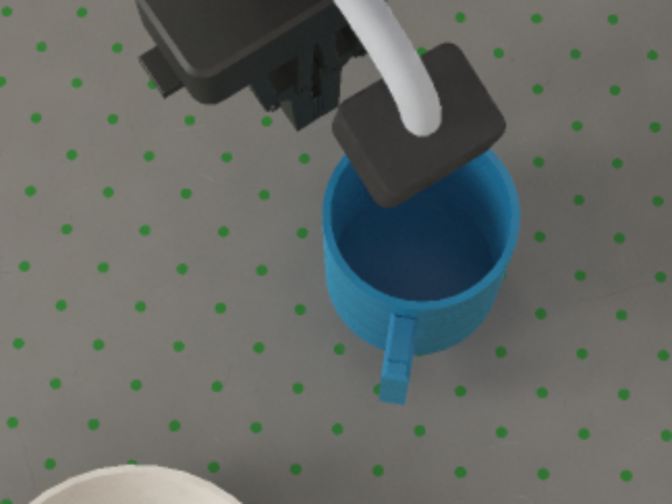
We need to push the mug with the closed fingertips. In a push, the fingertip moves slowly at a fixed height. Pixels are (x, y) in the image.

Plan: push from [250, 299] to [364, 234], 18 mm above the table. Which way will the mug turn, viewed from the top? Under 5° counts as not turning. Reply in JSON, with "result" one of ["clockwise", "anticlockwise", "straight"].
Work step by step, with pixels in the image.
In the image, it goes mostly right.
The center of mass is at [413, 260]. Projected to the push's height, it's at [412, 272].
The push's line passes above the center of mass.
Pushing right, above the center of mass, turns it clockwise.
Answer: {"result": "clockwise"}
